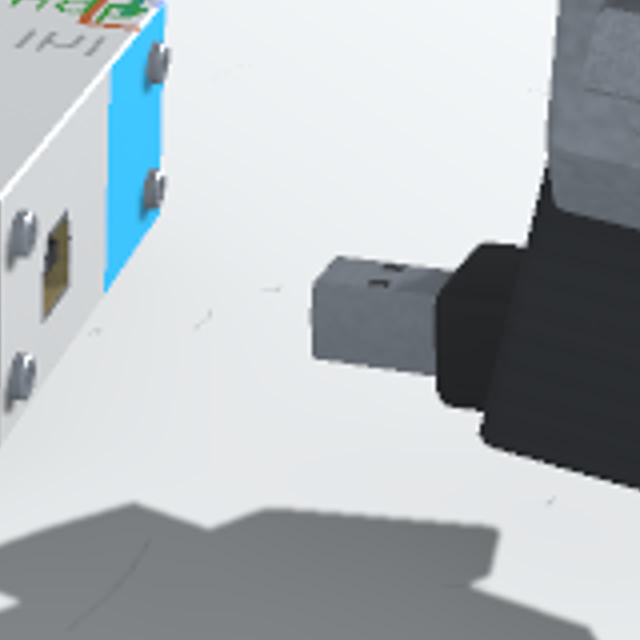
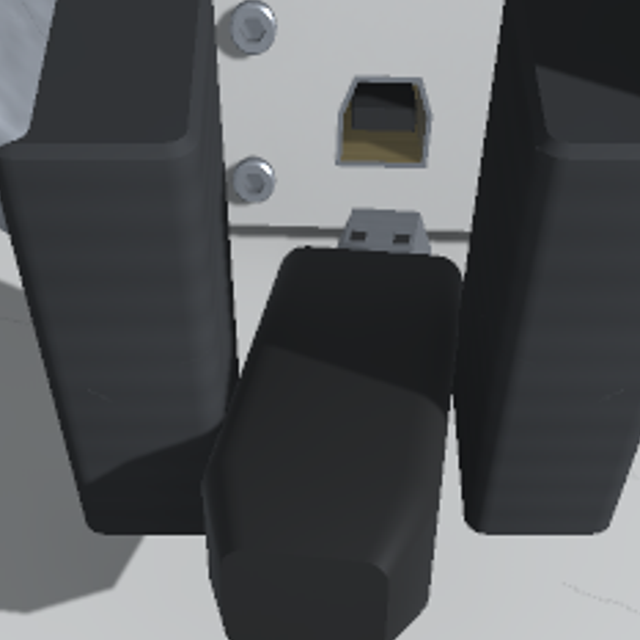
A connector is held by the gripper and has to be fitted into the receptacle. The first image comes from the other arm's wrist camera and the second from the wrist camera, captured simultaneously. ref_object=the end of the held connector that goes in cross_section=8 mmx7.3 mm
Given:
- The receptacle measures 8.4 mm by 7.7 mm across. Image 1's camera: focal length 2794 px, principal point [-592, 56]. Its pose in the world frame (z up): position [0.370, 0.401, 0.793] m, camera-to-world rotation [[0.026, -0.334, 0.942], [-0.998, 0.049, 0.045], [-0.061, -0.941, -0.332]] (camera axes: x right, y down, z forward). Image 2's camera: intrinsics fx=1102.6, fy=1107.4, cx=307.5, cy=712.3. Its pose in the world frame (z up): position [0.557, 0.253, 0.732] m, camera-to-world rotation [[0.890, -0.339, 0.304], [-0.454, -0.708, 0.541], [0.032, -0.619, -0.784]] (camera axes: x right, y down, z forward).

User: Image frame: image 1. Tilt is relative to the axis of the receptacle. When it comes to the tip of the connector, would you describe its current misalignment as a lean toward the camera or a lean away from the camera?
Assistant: Away
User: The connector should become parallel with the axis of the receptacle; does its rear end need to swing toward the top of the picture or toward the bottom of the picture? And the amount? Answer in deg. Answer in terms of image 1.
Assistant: Down, 1°
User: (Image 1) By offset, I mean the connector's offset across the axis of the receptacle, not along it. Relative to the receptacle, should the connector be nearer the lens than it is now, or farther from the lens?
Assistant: Farther
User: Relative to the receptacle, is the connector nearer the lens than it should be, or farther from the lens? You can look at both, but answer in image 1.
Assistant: Nearer
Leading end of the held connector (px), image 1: [325, 304]
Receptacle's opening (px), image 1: [56, 263]
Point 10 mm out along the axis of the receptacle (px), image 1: [161, 278]
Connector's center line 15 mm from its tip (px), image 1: [494, 326]
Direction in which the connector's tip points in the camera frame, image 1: [-0.79, -0.08, 0.61]
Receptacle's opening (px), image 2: [384, 123]
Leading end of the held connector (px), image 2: [384, 251]
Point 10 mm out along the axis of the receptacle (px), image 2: [389, 171]
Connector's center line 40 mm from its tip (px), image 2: [320, 536]
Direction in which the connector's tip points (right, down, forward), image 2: [0.15, -0.72, 0.68]
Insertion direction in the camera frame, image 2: [0.00, -0.78, 0.62]
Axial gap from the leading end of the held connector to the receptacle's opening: 25 mm
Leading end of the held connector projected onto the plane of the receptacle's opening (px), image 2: [372, 119]
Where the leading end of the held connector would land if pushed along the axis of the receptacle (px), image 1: [52, 265]
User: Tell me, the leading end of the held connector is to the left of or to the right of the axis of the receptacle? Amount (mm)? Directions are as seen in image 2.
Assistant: Left, 1 mm
